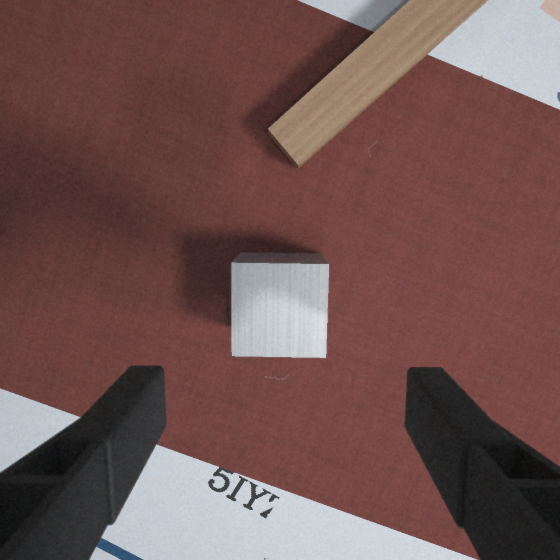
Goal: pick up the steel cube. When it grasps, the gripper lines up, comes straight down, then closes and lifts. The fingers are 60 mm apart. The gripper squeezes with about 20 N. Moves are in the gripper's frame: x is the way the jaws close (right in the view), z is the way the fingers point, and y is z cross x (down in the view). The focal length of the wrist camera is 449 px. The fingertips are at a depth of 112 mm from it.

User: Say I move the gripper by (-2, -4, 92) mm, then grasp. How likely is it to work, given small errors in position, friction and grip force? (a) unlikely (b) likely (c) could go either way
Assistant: c
